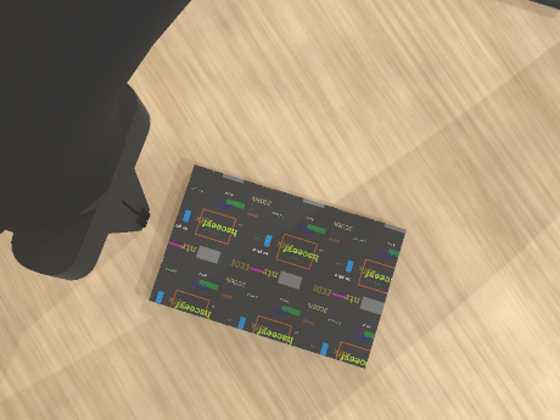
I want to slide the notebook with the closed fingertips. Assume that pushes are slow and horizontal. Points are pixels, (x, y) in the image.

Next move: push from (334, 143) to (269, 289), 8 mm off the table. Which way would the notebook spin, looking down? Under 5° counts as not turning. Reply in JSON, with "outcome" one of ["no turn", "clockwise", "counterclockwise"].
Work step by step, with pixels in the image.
In the image, it goes mostly down.
The center of mass is at (278, 265).
The push's line passes through the center of mass.
Pushing down, through the center of mass, slides it with almost no turn.
Answer: {"outcome": "no turn"}
